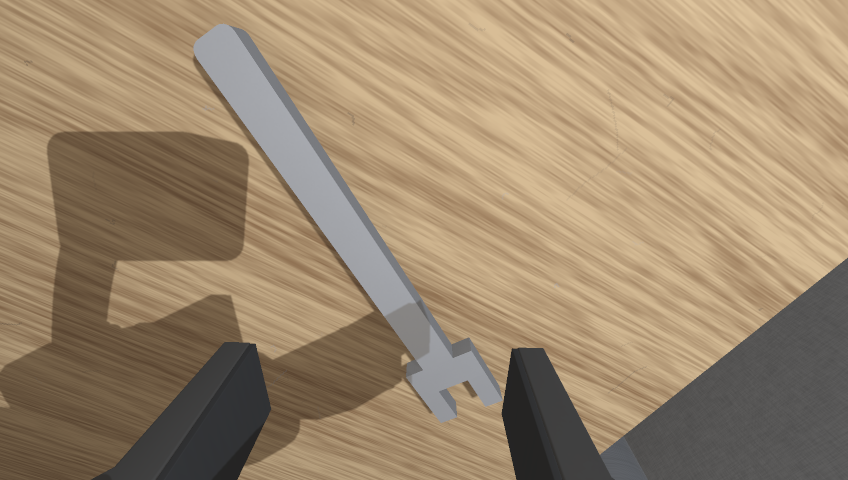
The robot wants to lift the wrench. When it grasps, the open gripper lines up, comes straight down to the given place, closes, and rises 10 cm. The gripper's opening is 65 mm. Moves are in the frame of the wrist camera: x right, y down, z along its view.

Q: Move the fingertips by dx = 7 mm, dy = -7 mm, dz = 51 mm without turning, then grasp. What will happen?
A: It's held firmly, and lifts cleanly.

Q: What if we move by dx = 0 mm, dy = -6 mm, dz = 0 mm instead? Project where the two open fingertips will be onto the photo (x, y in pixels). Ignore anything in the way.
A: (264, 353) and (506, 358)

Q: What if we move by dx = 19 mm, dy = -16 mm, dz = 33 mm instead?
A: (358, 297) and (536, 300)

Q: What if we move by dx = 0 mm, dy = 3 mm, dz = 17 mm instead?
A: (290, 364) and (492, 368)

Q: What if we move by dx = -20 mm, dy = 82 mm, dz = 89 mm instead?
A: (306, 463) and (428, 466)
